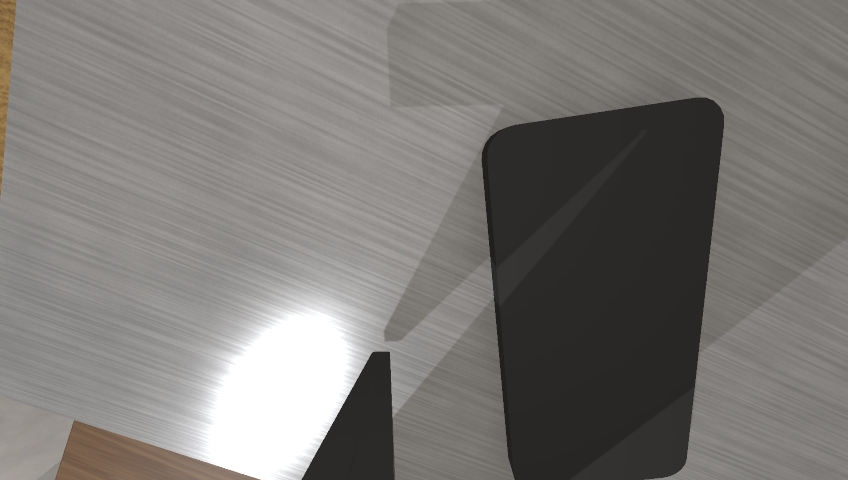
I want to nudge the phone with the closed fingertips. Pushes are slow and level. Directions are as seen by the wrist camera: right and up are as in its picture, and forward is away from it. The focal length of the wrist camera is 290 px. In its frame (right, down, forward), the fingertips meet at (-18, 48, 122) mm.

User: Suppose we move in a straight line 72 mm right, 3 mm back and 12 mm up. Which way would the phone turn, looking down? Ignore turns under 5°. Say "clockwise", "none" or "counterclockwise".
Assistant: none

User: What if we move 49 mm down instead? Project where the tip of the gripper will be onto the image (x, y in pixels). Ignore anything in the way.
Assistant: (381, 471)
